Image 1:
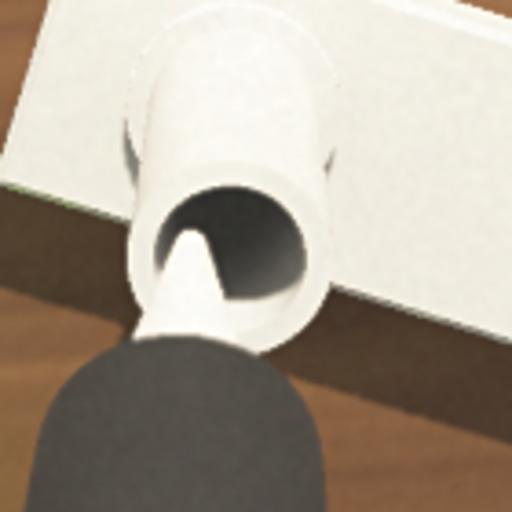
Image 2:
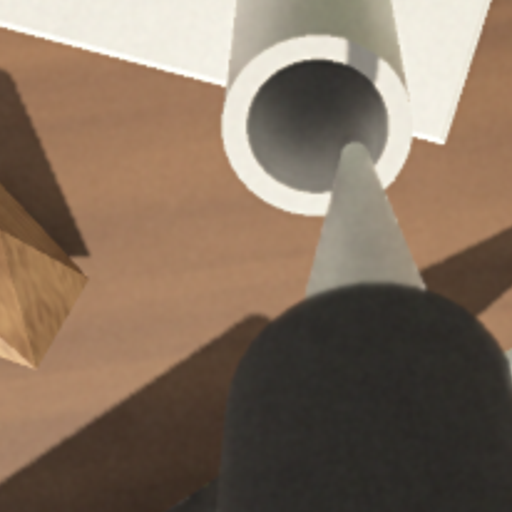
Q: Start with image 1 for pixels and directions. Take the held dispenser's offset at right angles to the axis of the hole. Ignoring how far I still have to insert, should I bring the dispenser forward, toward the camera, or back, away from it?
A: I should bring it back.
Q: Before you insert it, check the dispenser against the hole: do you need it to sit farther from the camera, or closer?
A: Farther
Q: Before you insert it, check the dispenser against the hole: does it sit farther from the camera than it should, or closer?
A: Closer
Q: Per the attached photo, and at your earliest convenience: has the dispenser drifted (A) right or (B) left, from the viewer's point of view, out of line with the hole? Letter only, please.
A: B
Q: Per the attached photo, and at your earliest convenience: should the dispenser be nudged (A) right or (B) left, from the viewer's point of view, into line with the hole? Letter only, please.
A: A
